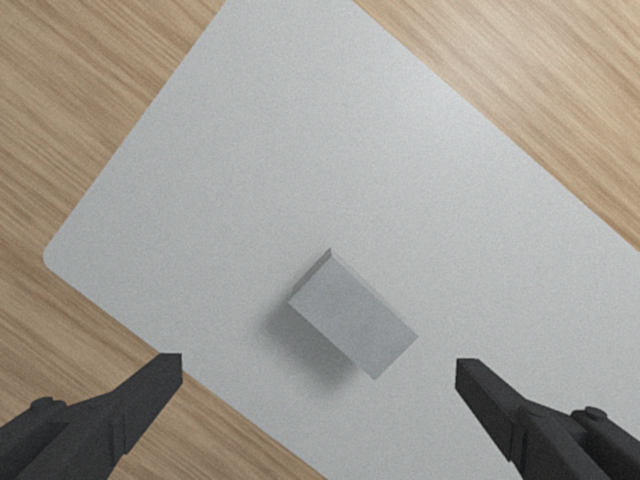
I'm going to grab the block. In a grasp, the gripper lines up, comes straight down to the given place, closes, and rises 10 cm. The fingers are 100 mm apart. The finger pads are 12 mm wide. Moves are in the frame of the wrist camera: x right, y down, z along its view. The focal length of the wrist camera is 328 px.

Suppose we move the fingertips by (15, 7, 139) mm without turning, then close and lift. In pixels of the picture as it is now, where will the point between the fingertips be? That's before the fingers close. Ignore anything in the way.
(337, 309)

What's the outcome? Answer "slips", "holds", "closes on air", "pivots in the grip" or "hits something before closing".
hits something before closing

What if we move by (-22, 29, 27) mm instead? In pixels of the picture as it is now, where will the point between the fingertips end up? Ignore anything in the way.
(269, 410)

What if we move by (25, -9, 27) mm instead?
(374, 326)

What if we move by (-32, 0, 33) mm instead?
(251, 342)

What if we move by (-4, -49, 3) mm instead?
(307, 236)
